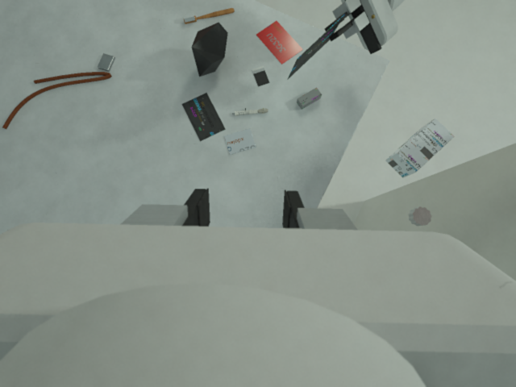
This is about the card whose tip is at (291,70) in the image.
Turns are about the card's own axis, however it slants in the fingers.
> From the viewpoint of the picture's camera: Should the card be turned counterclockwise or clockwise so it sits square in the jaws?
Clockwise

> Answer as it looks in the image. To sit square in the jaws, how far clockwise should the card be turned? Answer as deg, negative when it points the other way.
17.7

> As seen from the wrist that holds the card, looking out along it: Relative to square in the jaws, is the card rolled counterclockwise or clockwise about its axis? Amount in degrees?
Clockwise, 17.7°
